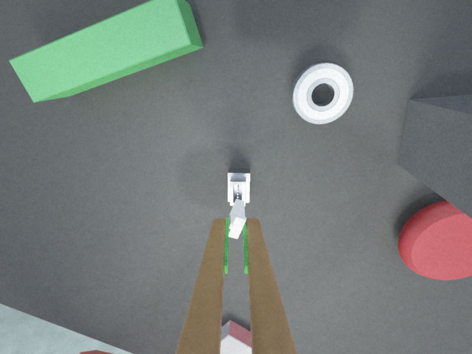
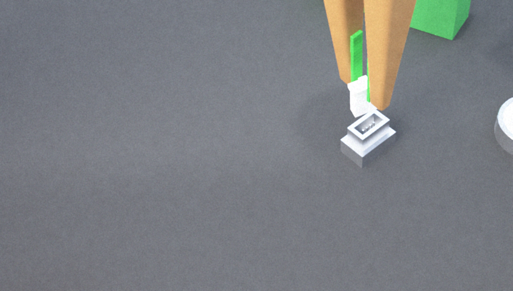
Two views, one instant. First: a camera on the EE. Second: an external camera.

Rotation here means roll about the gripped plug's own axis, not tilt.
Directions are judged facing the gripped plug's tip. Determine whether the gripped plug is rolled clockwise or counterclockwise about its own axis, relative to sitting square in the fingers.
Counterclockwise
